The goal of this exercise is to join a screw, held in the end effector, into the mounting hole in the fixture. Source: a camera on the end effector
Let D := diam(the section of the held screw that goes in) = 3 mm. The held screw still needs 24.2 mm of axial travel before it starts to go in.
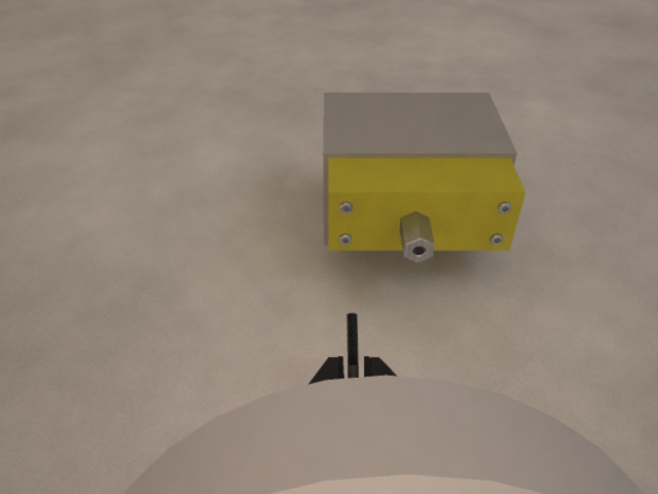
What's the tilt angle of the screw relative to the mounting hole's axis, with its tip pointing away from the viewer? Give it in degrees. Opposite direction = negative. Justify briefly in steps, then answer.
Tip at (351, 314)
10 mm back along its center line: (352, 349)
If it were straight, that would be at (353, 343)
The difference has a component of 7.9 px away from the viewer
At about 2.44 px/mm, that's 7.9 / 2.44 = 3.2 mm
Its back end leans asin(3.2 / 10) = 19° that way, so its tip points toward the viewer
So: -19
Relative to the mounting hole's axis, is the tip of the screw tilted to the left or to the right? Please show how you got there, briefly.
Tip at (351, 314)
10 mm back along its center line: (352, 349)
If it were straight, that would be at (353, 343)
The difference has a component of 1.8 px to the left
At about 3.8 px/mm, that's 1.8 / 3.8 = 0.5 mm
Its back end leans asin(0.5 / 10) = 3° that way, so its tip points to the right
So: Right
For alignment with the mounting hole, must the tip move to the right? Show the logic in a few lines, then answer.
Tip at (351, 314), mounting hole at (419, 251)
Gap along the axis ≈ 24.2 mm
Pushed straight in, it lands at (349, 255)
Its miss has a component of 69.5 px to the left
Scale that way ≈ 3.3 px/mm
Offset = 69.5 / 3.3 = 21.1 mm
So: Yes
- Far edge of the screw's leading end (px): (352, 316)
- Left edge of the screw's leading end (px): (346, 315)
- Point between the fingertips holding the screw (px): (353, 380)
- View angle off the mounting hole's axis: 42°
